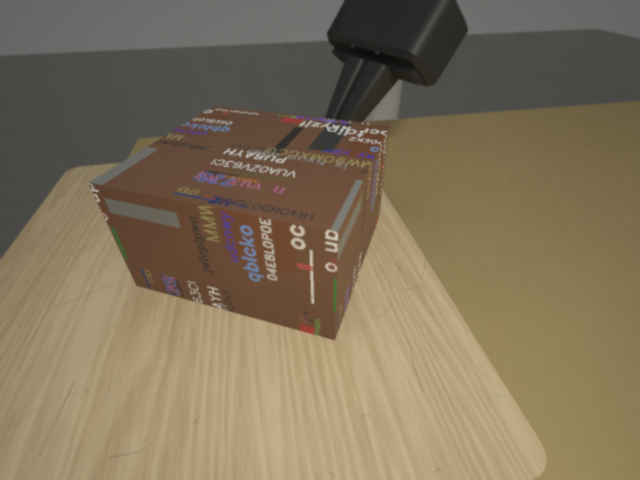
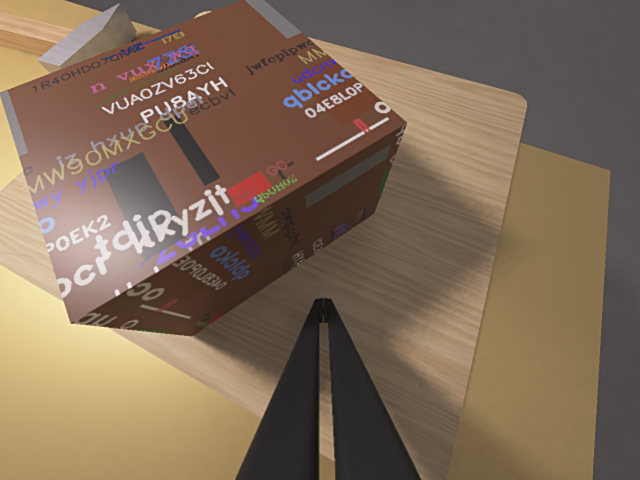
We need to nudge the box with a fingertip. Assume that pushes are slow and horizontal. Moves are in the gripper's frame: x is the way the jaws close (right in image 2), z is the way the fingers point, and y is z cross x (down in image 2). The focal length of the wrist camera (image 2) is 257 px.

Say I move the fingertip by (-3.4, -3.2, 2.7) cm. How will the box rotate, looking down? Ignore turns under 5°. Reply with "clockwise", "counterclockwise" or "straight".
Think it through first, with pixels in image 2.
The push goes from (323, 301) to (274, 242).
In image 2, it goes mostly up.
The center of mass is at (224, 165). Projected to the push's height, it's at (240, 194).
The push's line passes through the center of mass.
Pushing up, through the center of mass, slides it with almost no turn.
Answer: straight
